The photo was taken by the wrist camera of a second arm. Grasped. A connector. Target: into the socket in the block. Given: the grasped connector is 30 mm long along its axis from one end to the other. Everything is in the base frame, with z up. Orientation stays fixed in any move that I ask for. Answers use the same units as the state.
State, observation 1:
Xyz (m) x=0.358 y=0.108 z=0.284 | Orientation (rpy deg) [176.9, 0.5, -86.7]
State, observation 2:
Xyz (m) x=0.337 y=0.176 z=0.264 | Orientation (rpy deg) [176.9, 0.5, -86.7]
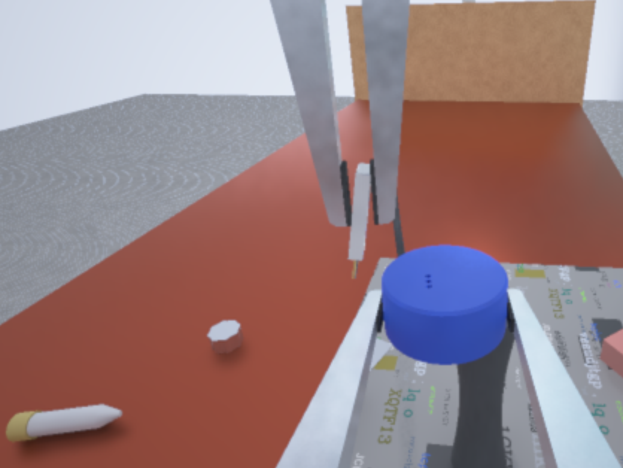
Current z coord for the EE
0.264
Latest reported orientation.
[176.9, 0.5, -86.7]
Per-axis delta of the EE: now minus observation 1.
x=-0.021 y=0.068 z=-0.020
